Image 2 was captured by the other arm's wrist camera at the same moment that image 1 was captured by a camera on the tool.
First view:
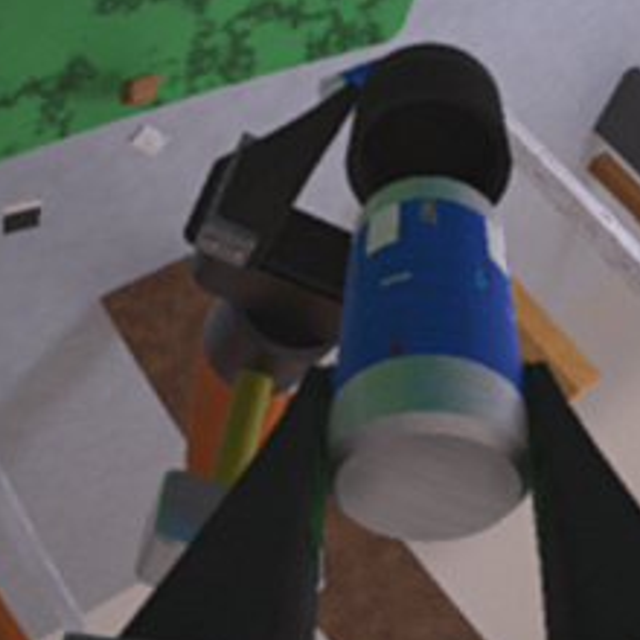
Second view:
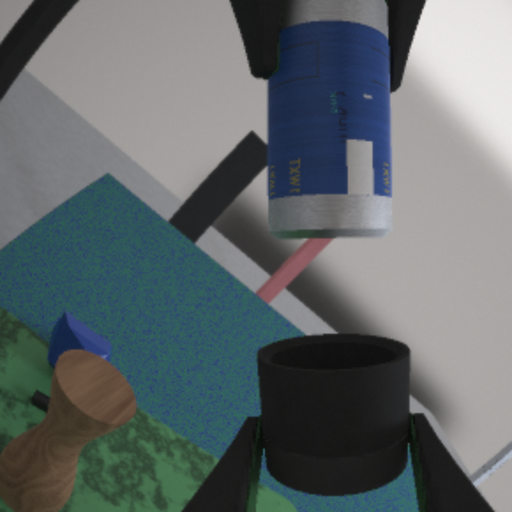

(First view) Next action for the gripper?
It's lined up and straight, so guide it straight in.
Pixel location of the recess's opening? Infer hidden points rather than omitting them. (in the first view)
[428, 167]
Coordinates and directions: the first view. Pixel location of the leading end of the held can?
[428, 236]
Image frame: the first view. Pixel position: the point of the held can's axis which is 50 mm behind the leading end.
[428, 420]
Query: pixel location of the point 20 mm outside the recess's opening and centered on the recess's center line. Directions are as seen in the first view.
[428, 213]
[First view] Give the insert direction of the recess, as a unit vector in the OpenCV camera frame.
[-0.01, -0.60, 0.80]
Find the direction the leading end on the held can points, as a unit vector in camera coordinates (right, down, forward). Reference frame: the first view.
[-0.01, -0.60, 0.80]
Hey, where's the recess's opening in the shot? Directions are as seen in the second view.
[333, 349]
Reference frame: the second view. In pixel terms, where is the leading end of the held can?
[330, 237]
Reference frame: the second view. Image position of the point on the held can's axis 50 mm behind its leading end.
[328, 48]
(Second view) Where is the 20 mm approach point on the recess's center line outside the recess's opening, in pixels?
[331, 271]
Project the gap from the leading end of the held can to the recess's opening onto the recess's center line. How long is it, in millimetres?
29 mm
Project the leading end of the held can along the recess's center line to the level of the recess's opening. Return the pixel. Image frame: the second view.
[333, 349]
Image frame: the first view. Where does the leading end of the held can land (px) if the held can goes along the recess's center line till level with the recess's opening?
[428, 167]
